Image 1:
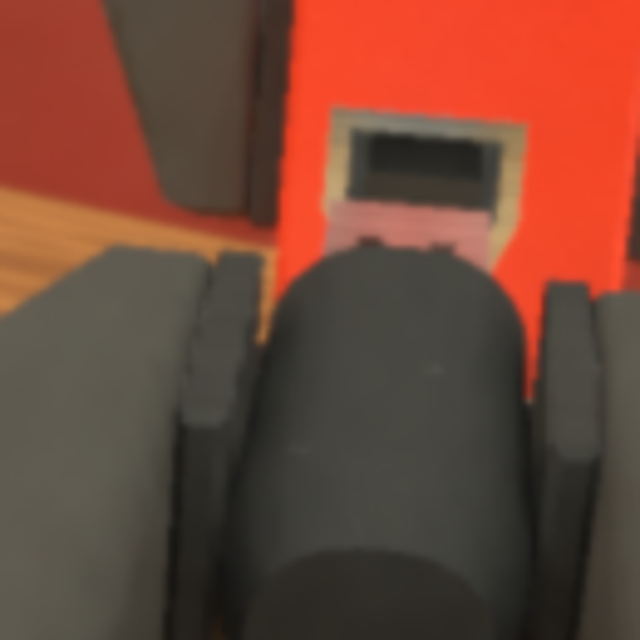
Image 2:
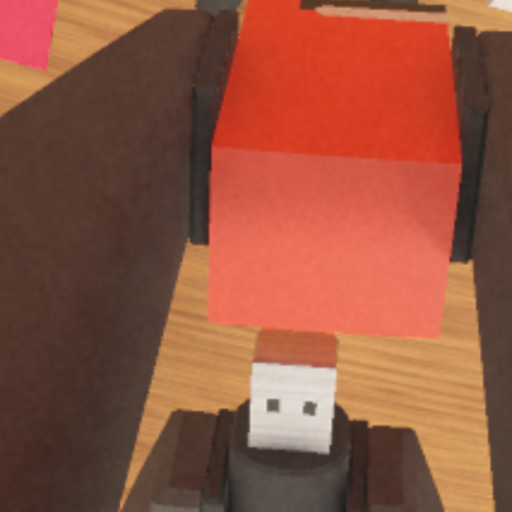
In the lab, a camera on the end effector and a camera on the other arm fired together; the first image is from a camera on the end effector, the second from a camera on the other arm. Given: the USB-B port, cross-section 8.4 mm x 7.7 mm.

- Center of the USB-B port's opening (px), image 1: [421, 200]
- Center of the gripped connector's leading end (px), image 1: [404, 270]
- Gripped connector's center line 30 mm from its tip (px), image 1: [377, 559]
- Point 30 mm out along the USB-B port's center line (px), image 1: [401, 446]
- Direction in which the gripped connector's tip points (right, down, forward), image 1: [0.06, -0.21, 0.98]
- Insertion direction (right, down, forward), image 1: [0.06, -0.21, 0.98]
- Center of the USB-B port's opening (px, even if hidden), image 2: [310, 238]
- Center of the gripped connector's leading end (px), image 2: [297, 340]
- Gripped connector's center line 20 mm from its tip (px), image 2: [287, 481]
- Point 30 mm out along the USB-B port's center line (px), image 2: [294, 464]
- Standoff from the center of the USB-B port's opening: 11.8 mm
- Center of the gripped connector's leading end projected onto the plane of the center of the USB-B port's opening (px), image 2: [303, 243]
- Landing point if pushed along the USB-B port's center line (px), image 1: [412, 186]
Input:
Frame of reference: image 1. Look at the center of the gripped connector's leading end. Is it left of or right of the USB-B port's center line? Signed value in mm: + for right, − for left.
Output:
-0.6
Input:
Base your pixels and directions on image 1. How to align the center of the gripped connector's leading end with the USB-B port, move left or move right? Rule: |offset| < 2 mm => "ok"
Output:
ok
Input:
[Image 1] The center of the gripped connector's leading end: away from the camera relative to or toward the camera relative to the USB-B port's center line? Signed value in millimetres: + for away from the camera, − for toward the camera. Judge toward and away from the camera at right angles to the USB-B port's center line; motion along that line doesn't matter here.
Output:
-0.8
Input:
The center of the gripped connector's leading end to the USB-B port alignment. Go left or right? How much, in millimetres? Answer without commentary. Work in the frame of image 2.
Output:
Right, 0.6 mm
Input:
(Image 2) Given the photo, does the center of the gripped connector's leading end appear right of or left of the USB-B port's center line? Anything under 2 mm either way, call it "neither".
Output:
neither
